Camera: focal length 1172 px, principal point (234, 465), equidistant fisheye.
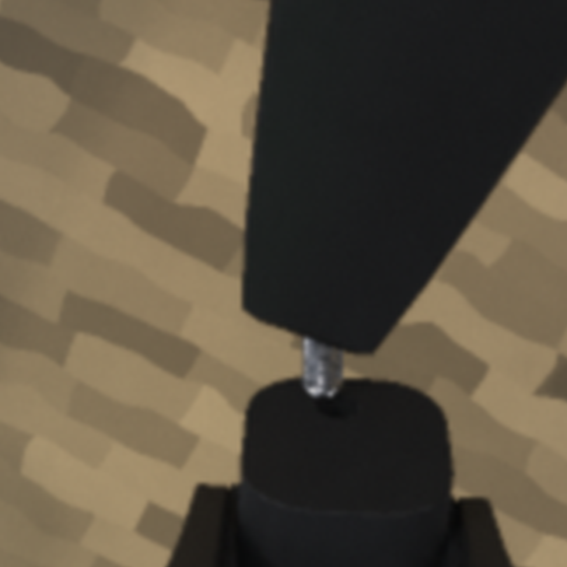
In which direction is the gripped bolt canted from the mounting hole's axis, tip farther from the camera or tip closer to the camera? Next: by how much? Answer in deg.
15° farther

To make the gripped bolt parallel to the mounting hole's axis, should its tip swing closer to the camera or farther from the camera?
closer

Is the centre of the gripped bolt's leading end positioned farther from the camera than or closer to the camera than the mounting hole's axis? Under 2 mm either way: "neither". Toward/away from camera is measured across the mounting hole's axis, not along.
farther

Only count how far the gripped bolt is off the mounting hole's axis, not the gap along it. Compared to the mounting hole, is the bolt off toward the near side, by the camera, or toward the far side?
Toward the far side, 3.0 mm.

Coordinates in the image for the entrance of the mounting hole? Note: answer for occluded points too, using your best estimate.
(337, 405)

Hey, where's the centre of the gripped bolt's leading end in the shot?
(322, 381)

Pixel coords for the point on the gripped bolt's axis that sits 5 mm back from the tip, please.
(322, 353)

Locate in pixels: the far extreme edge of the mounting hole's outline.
(337, 393)

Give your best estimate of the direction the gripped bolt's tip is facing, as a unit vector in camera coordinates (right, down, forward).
[0.05, 0.62, 0.78]

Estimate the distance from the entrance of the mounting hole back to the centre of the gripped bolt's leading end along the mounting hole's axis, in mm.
1.4
